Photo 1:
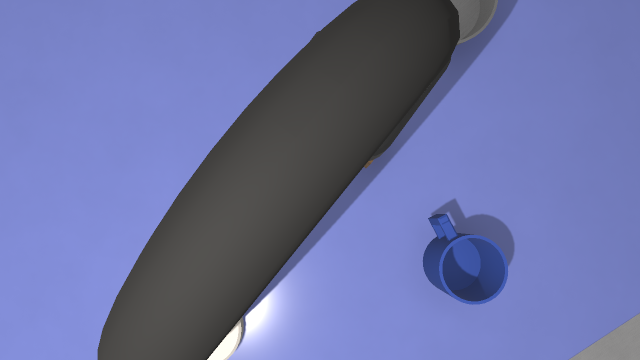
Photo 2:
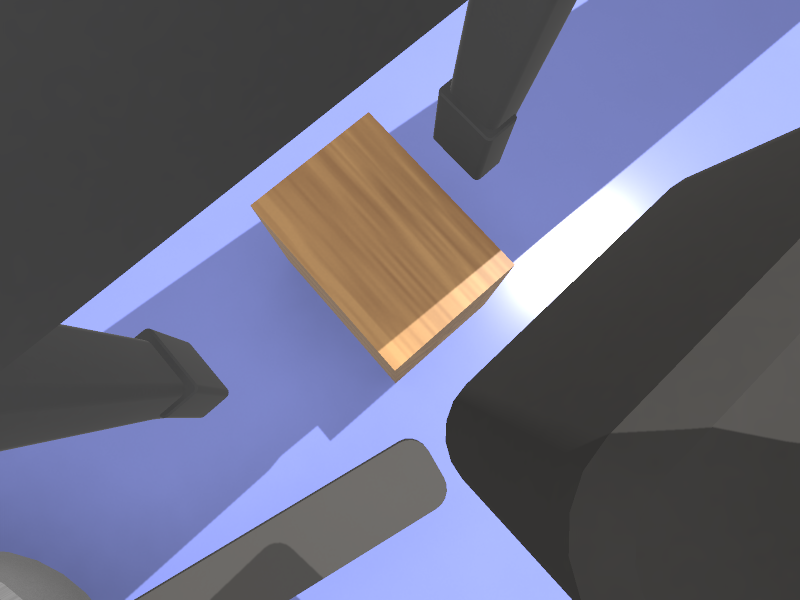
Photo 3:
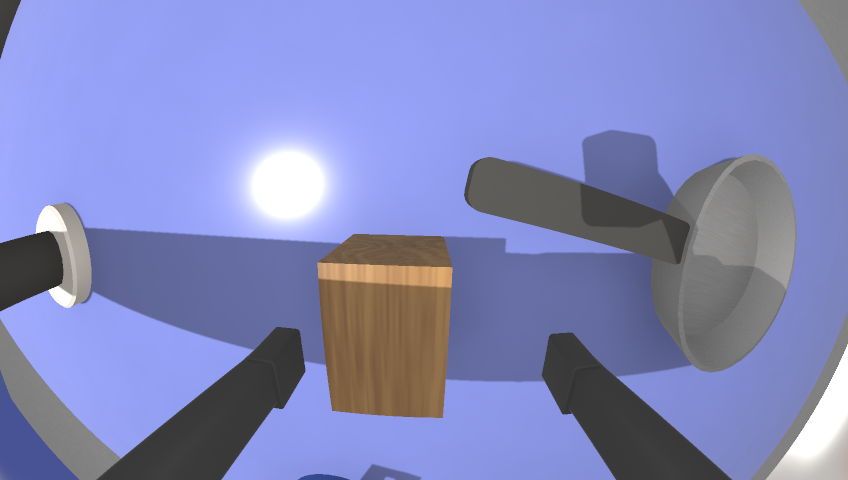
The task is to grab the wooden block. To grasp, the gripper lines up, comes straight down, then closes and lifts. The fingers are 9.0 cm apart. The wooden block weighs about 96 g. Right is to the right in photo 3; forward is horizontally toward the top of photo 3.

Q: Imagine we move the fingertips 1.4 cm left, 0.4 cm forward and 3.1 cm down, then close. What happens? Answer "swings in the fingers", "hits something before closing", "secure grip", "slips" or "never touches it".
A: secure grip
